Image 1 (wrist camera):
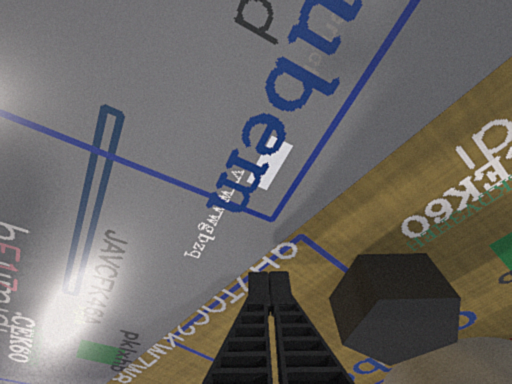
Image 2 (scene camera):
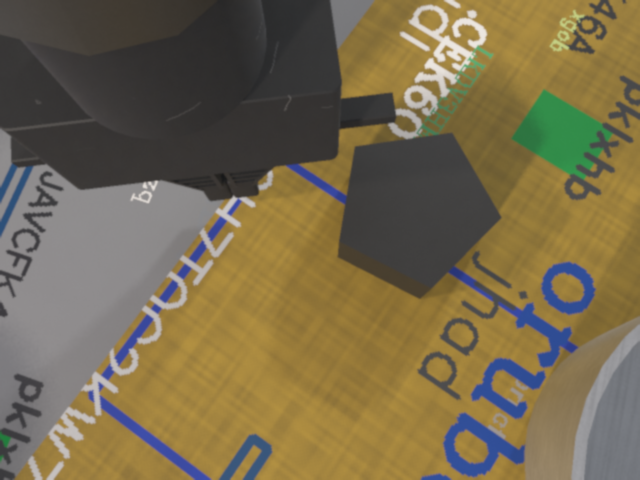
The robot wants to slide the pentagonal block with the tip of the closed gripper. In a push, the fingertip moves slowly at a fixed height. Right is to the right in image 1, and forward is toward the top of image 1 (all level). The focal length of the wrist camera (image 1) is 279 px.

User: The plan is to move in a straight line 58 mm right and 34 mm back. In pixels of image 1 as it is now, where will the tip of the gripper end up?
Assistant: [364, 314]

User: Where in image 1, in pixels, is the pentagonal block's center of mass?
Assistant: [392, 307]

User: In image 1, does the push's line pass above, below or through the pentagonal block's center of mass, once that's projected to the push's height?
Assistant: Below it

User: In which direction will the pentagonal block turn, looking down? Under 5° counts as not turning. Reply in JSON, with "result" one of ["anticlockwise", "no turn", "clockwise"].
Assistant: {"result": "anticlockwise"}

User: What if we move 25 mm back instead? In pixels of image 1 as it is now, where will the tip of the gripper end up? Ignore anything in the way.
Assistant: [267, 307]

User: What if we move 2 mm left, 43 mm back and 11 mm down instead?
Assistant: [262, 310]

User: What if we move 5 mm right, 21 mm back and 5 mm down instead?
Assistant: [275, 296]

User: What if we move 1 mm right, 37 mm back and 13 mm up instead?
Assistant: [269, 341]
